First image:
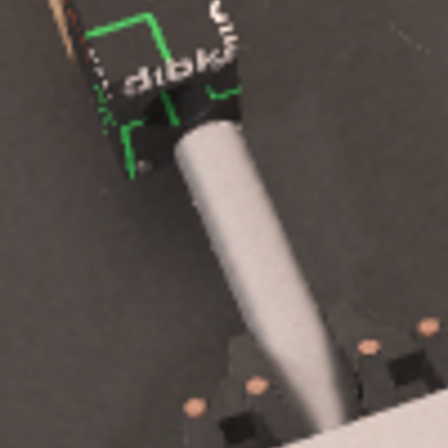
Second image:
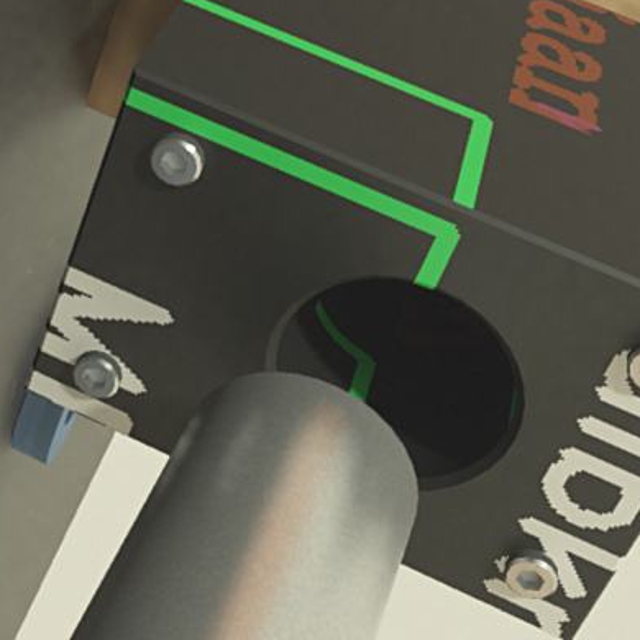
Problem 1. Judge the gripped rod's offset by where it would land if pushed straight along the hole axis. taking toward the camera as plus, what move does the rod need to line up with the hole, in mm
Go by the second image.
+3.2 mm
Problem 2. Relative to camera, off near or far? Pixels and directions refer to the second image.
Far
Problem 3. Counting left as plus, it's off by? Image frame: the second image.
4.6 mm
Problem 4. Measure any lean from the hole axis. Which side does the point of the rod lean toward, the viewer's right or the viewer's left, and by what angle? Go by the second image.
The viewer's right, 3°
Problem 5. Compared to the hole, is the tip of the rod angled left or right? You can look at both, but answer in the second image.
Right.
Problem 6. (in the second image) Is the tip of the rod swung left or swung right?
It's swung right.
